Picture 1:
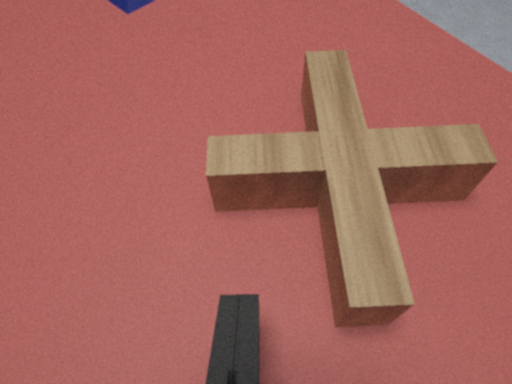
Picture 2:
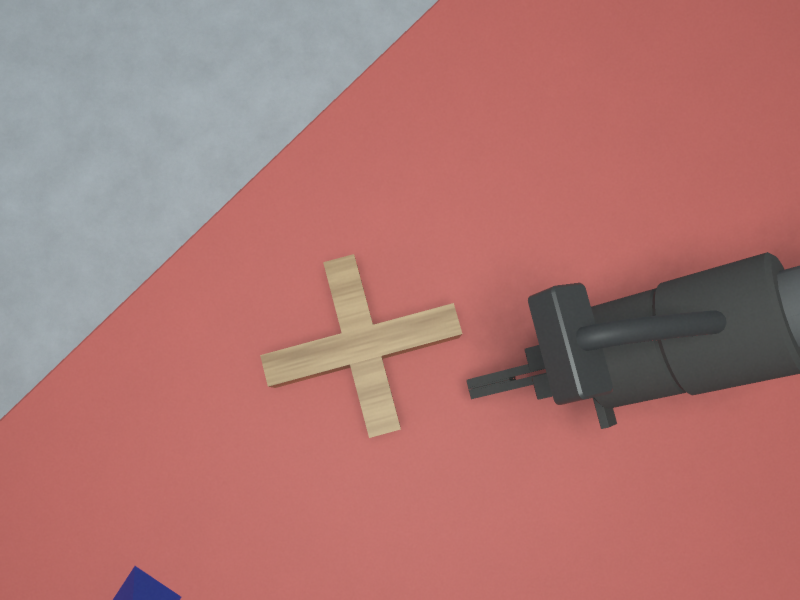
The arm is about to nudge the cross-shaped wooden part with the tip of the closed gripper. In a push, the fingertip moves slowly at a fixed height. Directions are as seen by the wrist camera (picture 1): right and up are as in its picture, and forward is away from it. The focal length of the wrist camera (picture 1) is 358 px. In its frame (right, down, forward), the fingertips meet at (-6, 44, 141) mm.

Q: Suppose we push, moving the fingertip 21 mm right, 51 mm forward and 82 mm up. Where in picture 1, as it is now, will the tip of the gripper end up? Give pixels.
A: (282, 121)

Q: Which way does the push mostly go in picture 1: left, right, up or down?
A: up

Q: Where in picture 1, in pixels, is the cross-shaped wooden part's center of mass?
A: (341, 169)

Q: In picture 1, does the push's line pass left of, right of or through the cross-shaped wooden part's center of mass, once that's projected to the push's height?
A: Left of it

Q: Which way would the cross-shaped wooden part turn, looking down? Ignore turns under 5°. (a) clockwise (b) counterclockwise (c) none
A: a
